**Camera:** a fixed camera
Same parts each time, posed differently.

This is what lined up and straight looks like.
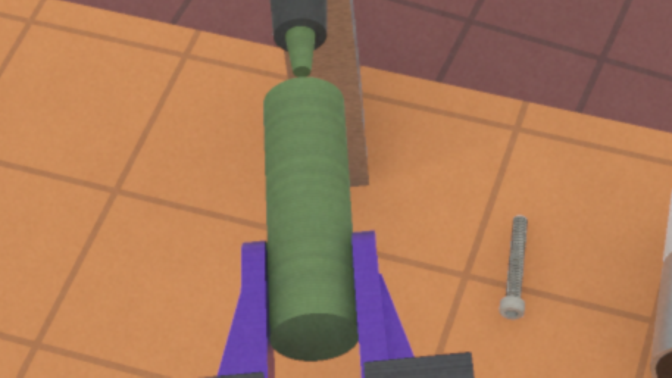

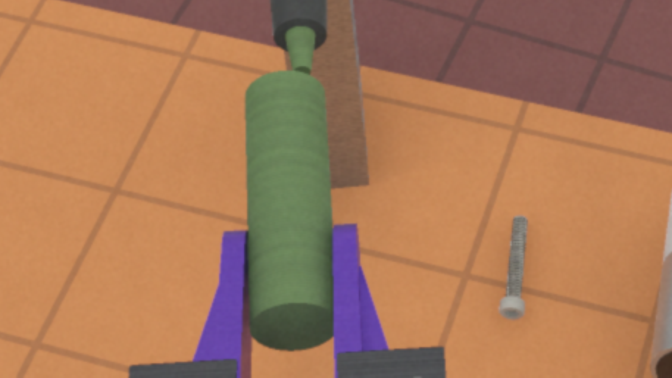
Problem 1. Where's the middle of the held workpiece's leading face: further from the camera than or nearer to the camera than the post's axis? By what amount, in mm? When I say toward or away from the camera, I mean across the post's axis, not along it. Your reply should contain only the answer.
Further, 2 mm
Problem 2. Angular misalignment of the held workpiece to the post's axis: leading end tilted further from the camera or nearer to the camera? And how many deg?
0°
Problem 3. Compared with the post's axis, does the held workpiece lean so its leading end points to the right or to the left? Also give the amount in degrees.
0°
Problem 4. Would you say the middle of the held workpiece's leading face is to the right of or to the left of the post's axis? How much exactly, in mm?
Left, 3 mm
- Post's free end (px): x=302, y=72
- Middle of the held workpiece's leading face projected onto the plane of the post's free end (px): x=284, y=79
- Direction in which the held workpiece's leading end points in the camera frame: [-0.09, -0.72, 0.69]

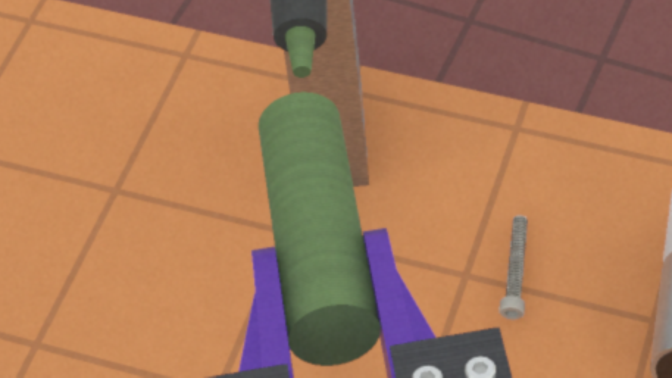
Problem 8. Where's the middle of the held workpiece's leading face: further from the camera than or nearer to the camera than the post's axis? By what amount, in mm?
Nearer, 1 mm
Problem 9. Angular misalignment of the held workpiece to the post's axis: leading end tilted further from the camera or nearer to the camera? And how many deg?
Further, 8°
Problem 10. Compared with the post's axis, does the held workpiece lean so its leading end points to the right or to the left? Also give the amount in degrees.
Left, 5°
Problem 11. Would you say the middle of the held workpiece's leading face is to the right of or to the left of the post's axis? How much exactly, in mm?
Left, 1 mm
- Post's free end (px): x=302, y=72
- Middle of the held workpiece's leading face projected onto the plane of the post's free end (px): x=296, y=67
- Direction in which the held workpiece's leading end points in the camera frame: [-0.17, -0.61, 0.77]

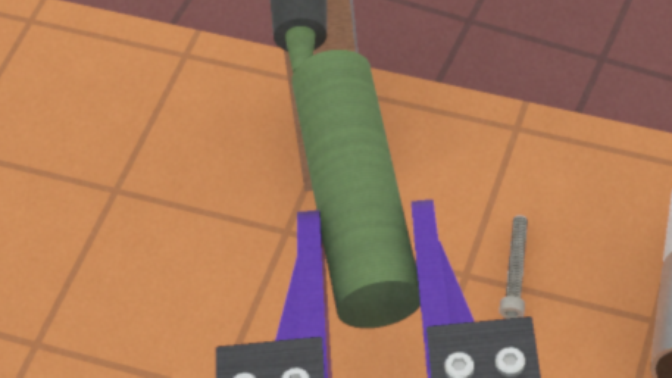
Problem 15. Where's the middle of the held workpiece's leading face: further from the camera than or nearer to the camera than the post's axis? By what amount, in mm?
0 mm
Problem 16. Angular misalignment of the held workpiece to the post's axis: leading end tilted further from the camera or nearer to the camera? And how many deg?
Nearer, 2°
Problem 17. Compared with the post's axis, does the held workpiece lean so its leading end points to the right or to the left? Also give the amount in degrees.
Left, 7°
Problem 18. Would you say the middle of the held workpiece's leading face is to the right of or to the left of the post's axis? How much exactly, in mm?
Right, 5 mm
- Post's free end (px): x=302, y=72
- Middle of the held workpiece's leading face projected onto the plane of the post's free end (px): x=330, y=69
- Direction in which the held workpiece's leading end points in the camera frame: [-0.20, -0.73, 0.65]

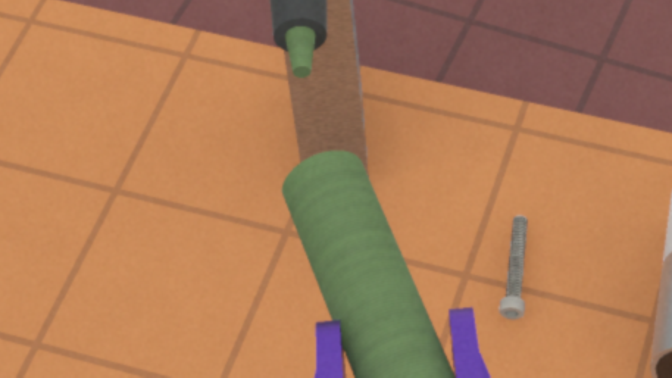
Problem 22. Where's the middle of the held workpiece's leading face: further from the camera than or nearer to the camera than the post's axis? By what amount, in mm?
Nearer, 4 mm
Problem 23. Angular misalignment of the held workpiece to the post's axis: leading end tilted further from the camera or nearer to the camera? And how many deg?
0°
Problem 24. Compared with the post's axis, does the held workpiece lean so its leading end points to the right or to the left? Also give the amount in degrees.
Left, 16°
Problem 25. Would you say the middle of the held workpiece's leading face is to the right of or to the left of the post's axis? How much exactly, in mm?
Right, 3 mm
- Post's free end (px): x=302, y=72
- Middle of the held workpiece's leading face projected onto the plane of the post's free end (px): x=315, y=57
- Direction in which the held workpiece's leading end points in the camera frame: [-0.35, -0.67, 0.65]

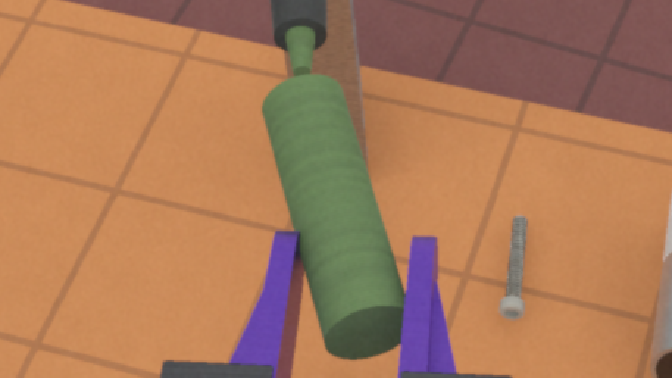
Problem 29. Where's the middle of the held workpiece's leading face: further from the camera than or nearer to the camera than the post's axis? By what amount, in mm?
Nearer, 6 mm
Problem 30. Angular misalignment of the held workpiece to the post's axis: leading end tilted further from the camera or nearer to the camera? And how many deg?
Further, 1°
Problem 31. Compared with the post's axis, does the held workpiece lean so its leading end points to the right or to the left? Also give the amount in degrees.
Left, 10°
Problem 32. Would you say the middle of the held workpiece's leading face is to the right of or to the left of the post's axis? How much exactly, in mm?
0 mm
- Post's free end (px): x=302, y=72
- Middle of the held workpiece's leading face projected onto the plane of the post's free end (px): x=299, y=49
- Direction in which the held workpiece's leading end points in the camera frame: [-0.26, -0.69, 0.67]

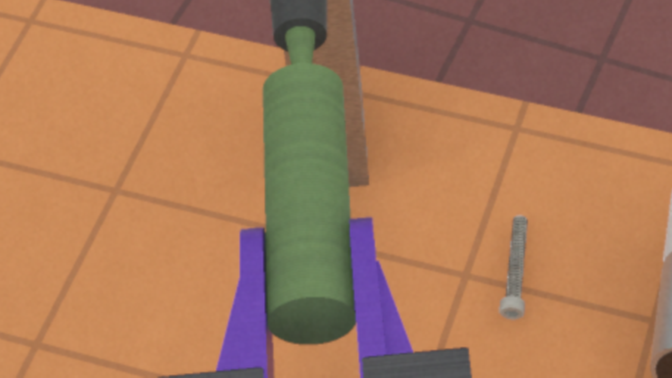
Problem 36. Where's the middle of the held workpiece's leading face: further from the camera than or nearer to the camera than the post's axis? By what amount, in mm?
0 mm
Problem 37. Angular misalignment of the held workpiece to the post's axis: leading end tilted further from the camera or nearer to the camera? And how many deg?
0°
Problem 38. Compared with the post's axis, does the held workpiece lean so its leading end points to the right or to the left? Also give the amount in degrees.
0°
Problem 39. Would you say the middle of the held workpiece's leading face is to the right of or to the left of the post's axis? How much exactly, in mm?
0 mm
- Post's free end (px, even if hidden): x=302, y=72
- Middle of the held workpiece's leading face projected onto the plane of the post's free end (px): x=302, y=72
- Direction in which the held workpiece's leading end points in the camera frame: [-0.08, -0.73, 0.68]

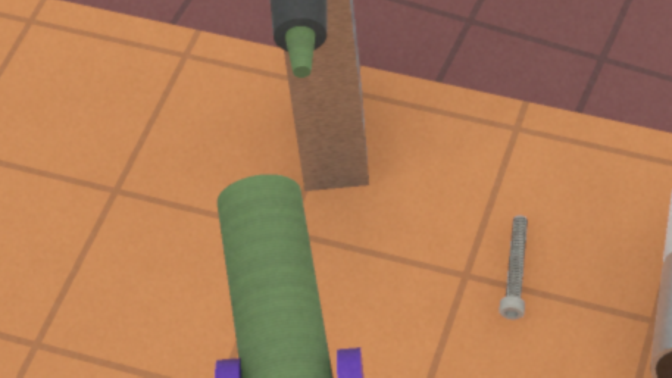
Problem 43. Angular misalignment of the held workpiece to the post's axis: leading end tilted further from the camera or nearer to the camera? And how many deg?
Nearer, 7°
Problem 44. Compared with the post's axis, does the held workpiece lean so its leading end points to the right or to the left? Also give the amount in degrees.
Left, 6°
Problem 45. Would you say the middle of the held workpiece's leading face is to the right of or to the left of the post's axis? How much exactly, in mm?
Left, 9 mm
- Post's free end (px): x=302, y=72
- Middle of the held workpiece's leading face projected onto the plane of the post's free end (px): x=255, y=74
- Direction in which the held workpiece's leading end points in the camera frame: [-0.19, -0.79, 0.59]
